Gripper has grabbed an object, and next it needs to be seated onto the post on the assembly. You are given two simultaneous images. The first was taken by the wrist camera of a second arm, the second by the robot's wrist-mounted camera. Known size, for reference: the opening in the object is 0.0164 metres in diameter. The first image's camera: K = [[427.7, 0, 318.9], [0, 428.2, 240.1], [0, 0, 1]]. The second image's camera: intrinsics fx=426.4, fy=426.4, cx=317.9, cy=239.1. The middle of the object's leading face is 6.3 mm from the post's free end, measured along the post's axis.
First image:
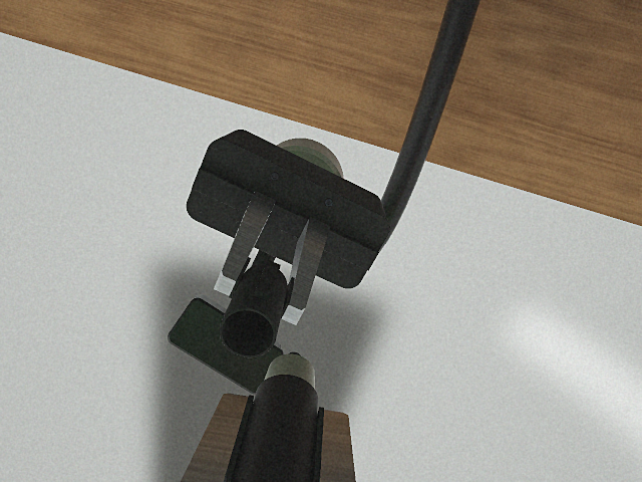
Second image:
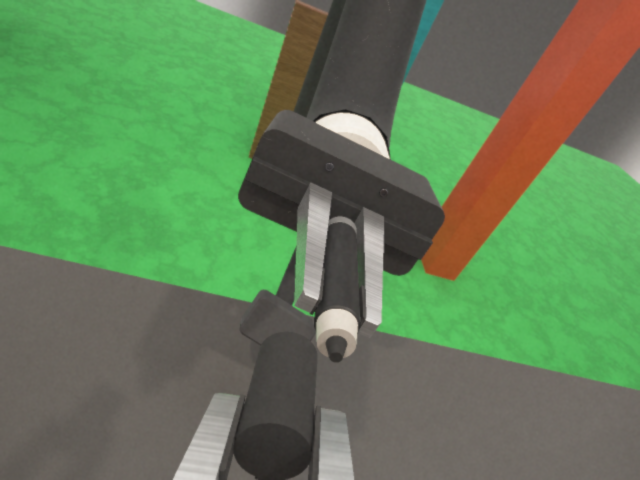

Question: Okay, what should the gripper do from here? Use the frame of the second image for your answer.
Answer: Swing the object's rear end 5° further from the camera, pivoting on its leading end. Move the object 15.2 mm to the right and 4.5 mm further from the camera. Then guide it straight on.
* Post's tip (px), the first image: (294, 357)
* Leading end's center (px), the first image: (247, 333)
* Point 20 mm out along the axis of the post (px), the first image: (300, 320)
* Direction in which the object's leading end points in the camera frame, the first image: [-0.03, 0.33, -0.94]
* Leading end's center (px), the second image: (288, 355)
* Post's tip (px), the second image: (336, 357)
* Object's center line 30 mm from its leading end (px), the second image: (275, 433)
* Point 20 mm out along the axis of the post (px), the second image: (334, 407)
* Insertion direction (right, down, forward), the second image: [0.06, -0.46, 0.88]
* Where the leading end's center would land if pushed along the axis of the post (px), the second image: (290, 342)
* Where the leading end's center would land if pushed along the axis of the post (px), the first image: (243, 346)
